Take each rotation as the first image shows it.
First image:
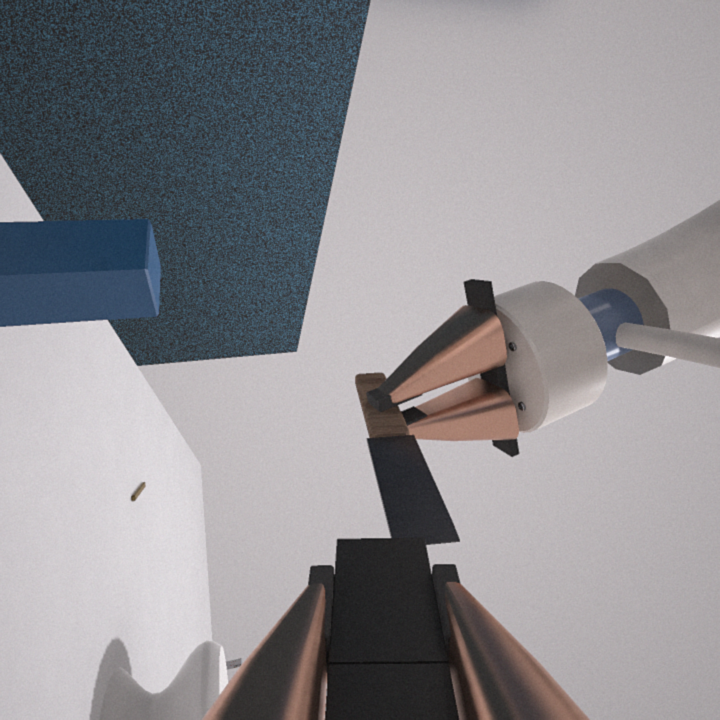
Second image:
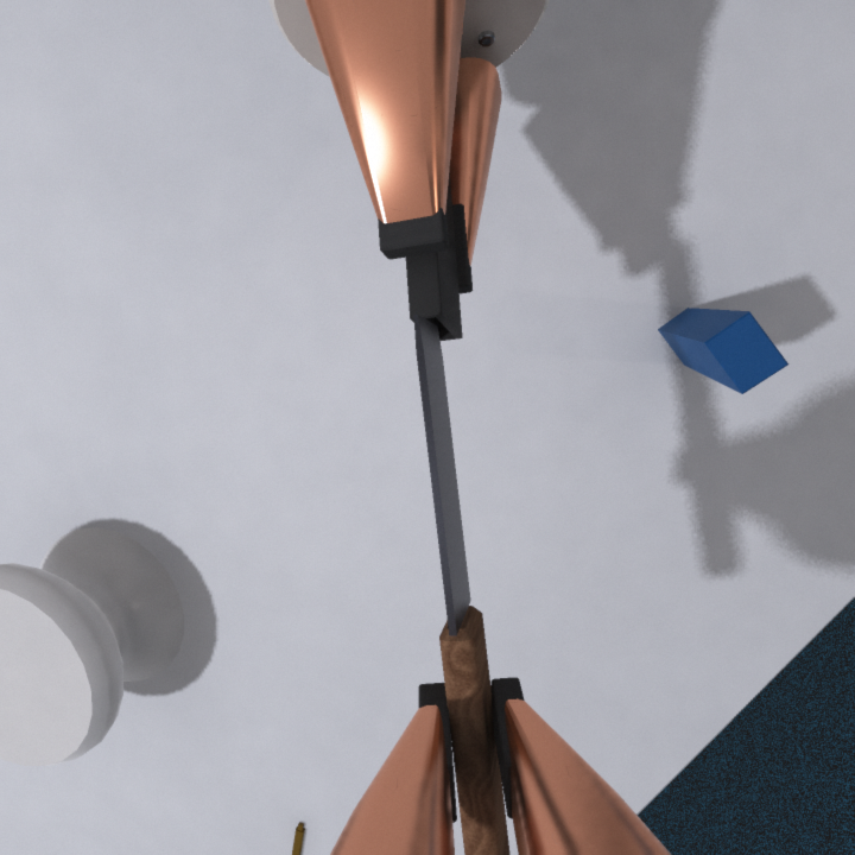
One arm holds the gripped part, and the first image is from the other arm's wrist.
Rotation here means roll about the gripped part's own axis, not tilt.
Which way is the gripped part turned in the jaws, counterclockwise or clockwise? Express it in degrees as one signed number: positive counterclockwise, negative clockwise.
-12

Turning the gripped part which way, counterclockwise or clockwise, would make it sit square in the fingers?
counterclockwise
